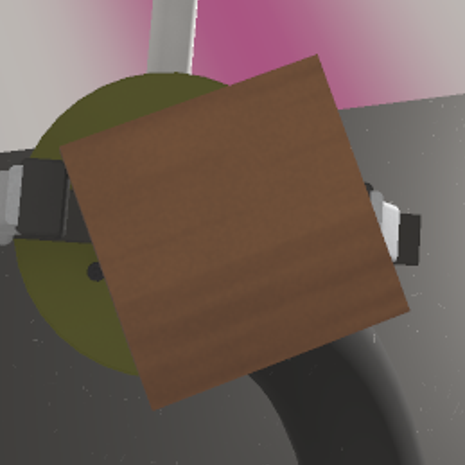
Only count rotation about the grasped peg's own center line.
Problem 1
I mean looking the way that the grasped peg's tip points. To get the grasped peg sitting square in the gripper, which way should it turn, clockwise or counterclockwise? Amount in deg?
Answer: counterclockwise, 24 deg
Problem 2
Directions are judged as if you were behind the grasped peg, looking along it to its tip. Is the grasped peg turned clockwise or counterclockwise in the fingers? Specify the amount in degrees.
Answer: clockwise, 24 deg
